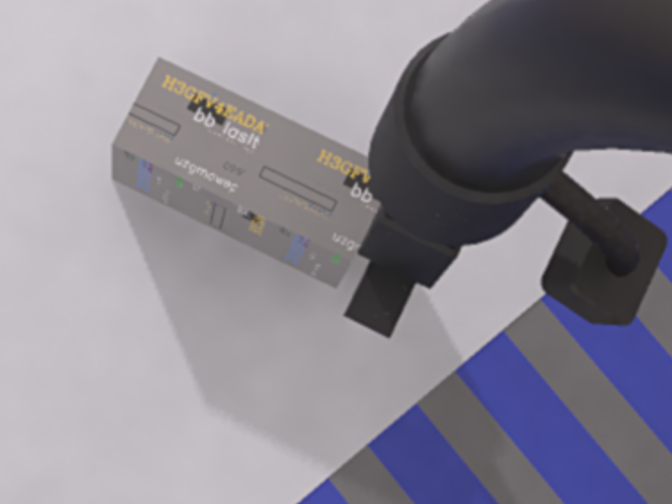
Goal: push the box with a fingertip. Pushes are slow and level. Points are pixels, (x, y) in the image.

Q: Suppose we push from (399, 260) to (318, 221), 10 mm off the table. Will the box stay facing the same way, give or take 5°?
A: Yes
